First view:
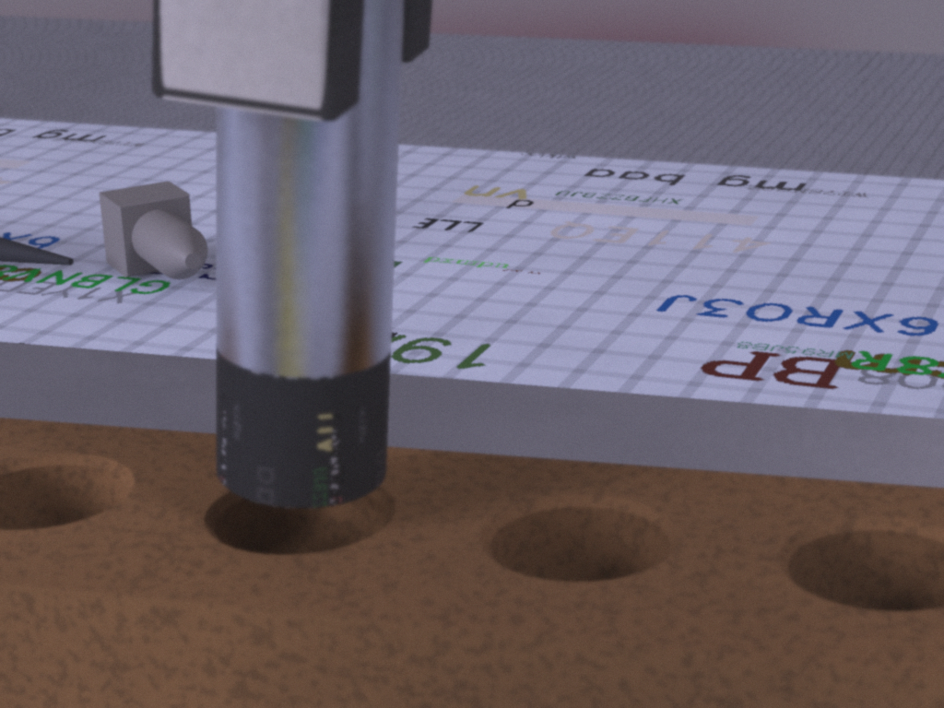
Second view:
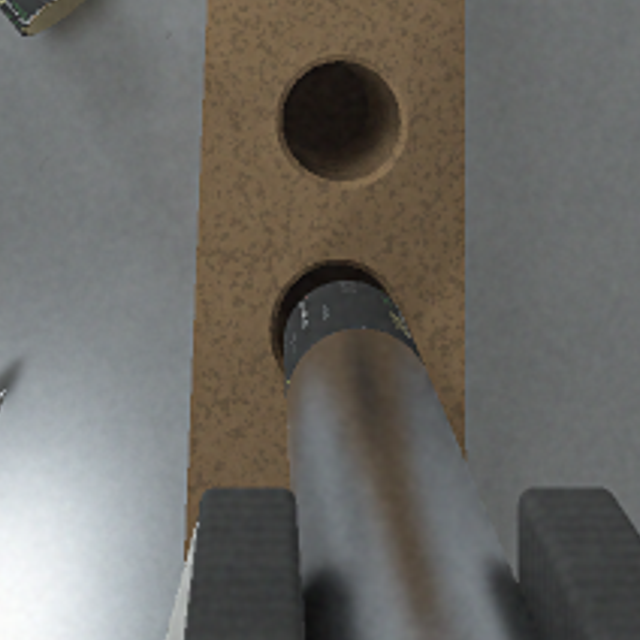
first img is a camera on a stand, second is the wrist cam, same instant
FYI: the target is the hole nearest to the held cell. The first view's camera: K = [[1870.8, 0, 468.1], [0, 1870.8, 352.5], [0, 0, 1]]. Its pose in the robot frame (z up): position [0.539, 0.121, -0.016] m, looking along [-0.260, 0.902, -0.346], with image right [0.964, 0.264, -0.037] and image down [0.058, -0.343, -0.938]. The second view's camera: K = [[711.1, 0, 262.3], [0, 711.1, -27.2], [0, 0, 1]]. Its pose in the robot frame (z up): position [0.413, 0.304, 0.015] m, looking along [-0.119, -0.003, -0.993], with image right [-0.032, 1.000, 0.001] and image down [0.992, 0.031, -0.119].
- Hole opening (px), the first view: (300, 512)
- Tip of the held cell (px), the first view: (301, 472)
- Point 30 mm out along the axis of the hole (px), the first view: (283, 283)
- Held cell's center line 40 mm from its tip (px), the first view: (307, 160)
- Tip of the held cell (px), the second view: (346, 343)
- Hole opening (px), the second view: (338, 330)
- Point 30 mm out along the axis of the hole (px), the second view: (362, 417)
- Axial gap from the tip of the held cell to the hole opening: 5.0 mm
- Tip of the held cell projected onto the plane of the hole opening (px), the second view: (343, 332)
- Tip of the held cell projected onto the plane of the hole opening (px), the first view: (304, 509)
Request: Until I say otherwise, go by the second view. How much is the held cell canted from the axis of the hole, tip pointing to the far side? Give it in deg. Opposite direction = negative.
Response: -5
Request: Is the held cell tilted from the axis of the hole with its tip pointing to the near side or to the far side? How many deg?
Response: Near side, 5°
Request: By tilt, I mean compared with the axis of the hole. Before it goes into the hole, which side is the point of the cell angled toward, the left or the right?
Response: It's angled toward the right.
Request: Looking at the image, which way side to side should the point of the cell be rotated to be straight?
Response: Left
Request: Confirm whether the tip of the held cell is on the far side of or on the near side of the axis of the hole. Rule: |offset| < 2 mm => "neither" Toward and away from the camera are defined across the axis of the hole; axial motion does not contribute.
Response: neither
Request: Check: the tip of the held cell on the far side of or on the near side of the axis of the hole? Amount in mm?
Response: Far side, 0.5 mm
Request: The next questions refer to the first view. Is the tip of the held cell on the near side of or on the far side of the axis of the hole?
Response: Far side
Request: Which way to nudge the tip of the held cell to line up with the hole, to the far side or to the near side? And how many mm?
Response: Near side, 0.7 mm
